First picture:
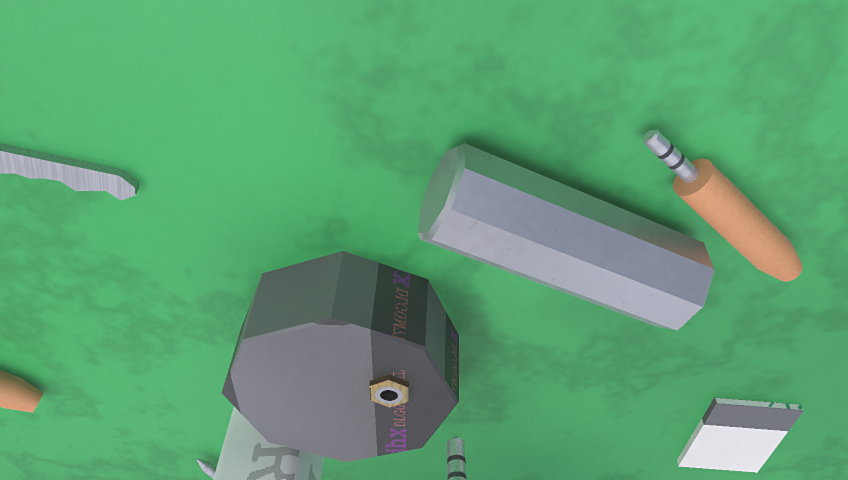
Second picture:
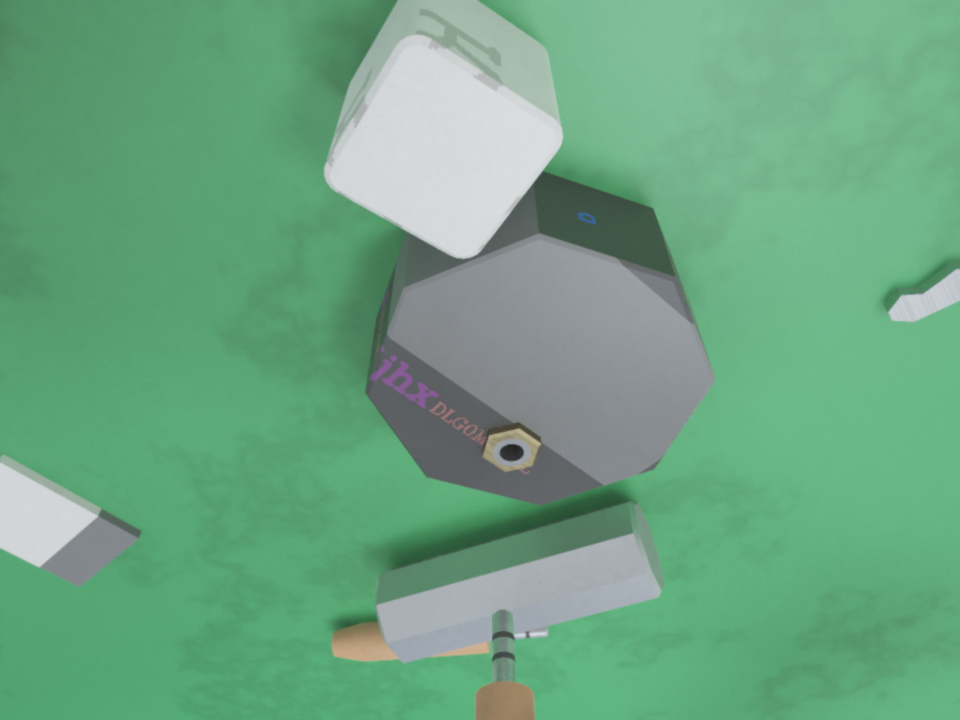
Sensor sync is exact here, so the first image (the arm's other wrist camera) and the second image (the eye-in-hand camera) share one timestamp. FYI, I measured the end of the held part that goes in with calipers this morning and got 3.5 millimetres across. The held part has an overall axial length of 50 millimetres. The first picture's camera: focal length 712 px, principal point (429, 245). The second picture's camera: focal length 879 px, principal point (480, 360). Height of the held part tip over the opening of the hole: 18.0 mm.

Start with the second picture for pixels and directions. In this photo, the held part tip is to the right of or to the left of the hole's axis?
left
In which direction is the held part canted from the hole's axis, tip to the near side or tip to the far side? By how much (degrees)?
near side, 2 degrees
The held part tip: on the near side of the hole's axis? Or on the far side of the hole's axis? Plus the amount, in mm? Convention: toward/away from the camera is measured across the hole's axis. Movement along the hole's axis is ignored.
far side, 18.1 mm
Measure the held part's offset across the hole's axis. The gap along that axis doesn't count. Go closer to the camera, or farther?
Closer.
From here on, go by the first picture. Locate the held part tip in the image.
(455, 440)
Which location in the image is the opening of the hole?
(389, 395)
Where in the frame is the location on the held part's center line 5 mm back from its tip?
(456, 463)
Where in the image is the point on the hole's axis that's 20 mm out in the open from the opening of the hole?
(381, 476)
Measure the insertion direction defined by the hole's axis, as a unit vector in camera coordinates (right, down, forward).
[0.03, -0.67, 0.74]
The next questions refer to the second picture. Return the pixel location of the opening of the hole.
(511, 452)
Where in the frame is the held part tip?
(502, 613)
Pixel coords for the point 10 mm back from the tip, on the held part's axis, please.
(504, 671)
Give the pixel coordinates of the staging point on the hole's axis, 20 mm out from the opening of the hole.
(516, 549)
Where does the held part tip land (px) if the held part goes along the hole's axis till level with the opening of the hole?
(500, 526)
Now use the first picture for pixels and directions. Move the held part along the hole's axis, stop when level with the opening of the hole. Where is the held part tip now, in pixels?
(456, 366)
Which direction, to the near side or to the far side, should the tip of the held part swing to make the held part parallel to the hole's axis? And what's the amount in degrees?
near side, 1 degree
